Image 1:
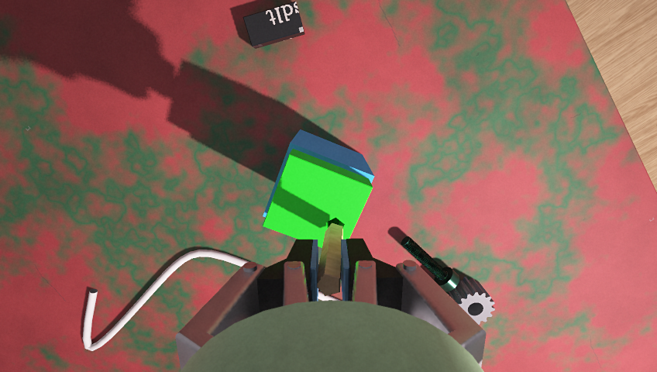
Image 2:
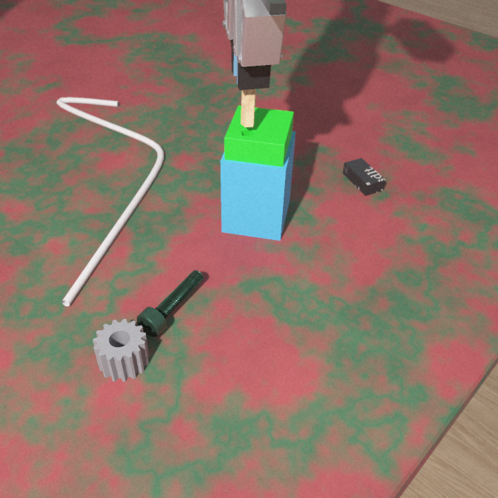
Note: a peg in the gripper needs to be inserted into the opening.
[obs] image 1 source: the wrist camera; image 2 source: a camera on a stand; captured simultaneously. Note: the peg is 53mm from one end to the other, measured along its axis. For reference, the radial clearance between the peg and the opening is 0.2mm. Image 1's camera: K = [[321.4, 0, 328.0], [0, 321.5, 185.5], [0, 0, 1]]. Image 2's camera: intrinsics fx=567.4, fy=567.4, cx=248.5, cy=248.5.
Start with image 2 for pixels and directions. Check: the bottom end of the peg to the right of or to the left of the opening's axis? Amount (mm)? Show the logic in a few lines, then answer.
Leading end at (247, 124), opening at (247, 132)
Gap along the axis ≈ 6.4 mm
Pushed straight in, it lands at (247, 132)
Its miss has a component of 0.1 px to the left
Scale that way ≈ 1.39 px/mm
Offset = 0.1 / 1.39 = 0.1 mm
Answer: 0.1 mm left

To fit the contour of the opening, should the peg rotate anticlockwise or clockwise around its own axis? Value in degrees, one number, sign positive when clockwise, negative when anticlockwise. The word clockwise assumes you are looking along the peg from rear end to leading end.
23

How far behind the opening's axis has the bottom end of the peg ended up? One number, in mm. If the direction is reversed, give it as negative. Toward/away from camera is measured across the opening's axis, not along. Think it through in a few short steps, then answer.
Image 2: leading end at (247, 124), opening at (247, 132)
Image 1: leading end at (334, 231), opening at (334, 226)
Let g be the gap along the axis, d the offset away from image 2's camera, and s the offset to the right in image 2
s ≈ -0.1 mm
In image 2 it looks 5.4 mm out along the axis: 0.85 g + 0.52 d = 5.4
In image 1 it looks -0.1 mm across the axis (right is positive): -0.97 d + 0.25 s = -0.1
Solving: g = 6.3 mm, d = 0.1 mm
Answer: 0.1

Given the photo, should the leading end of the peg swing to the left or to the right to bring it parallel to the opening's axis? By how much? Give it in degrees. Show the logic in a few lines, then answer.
Leading end at (247, 124)
20 mm back along its center line: (249, 98)
If it were straight, that would be at (248, 99)
The difference has a component of 0.7 px to the right
At about 1.45 px/mm, that's 0.7 / 1.45 = 0.5 mm
Its rear end leans asin(0.5 / 20) = 1° that way, so its leading end points to the left
Answer: 1 degree right

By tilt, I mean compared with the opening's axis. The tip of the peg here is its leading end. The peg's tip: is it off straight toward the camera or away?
Toward, by 4°.

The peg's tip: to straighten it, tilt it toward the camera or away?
Away, by 4°.

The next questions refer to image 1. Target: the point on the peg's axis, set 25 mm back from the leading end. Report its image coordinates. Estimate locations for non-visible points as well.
(332, 252)

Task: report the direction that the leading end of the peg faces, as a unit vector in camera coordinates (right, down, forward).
[0.06, -0.24, 0.97]

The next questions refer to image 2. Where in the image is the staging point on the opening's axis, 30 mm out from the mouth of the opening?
(248, 94)

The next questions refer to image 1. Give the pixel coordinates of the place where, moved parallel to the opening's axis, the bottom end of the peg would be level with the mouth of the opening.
(334, 226)
